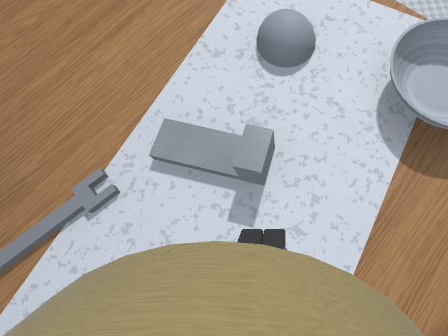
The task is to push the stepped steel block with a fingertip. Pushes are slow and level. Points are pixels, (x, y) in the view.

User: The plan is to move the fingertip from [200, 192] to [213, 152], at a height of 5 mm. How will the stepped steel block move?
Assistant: It slides, and turns clockwise by about 20° (seen from above).
